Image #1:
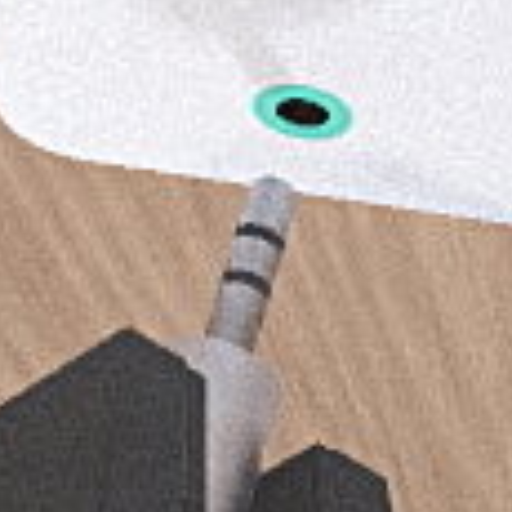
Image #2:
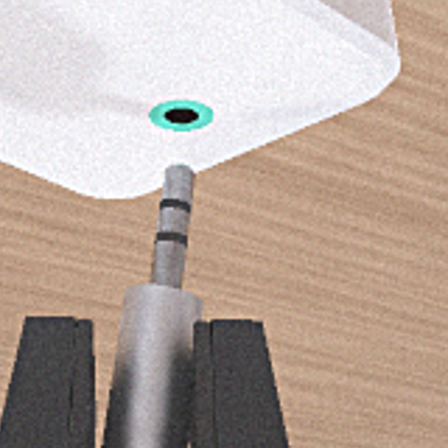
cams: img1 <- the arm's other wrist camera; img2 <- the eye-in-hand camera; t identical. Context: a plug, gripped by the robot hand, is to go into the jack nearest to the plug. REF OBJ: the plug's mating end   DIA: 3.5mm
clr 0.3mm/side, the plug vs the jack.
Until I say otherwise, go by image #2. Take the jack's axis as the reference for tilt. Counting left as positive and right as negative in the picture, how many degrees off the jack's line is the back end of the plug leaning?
8°

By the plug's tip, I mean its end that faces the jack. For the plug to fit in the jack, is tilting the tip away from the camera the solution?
Yes

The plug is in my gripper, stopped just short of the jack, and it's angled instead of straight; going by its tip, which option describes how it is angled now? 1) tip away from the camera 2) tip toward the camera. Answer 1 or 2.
2

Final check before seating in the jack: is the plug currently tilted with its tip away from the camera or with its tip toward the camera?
It is tilted with its tip 2° toward the camera.

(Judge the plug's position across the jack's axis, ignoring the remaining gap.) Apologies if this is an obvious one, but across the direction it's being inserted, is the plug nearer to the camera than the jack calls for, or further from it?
further
